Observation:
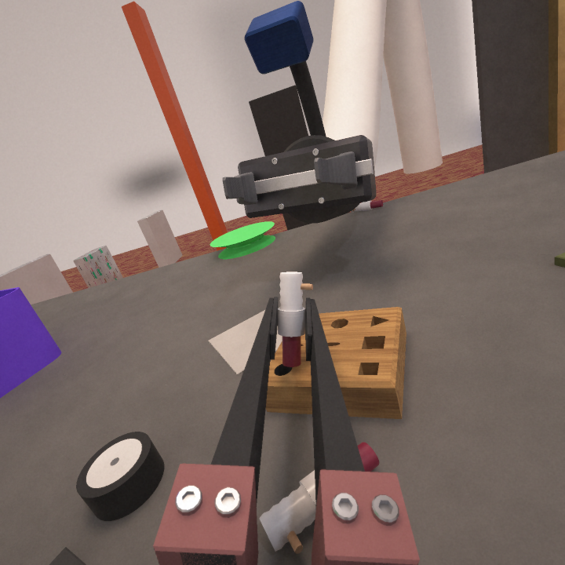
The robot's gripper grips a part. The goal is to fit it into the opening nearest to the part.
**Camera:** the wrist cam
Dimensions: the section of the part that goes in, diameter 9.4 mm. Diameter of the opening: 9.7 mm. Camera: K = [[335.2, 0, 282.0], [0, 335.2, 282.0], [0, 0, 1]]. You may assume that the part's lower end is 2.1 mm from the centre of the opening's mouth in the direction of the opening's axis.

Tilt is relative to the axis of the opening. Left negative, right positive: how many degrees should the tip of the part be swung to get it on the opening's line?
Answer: 19°
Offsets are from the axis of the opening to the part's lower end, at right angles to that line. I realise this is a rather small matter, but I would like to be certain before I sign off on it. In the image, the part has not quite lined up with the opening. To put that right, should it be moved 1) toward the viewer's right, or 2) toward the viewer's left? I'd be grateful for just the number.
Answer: 2
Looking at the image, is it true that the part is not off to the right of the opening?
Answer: No
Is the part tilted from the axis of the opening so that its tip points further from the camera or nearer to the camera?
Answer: Nearer
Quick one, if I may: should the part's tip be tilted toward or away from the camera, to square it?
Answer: Away
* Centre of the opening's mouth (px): (283, 369)
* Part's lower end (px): (291, 363)
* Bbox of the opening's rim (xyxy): [274, 363, 292, 375]
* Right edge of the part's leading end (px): (300, 363)
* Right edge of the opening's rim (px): (292, 366)
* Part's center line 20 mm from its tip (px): (291, 325)
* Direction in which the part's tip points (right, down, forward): [0.01, 0.99, 0.11]
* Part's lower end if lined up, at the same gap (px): (281, 366)
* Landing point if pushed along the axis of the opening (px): (292, 367)
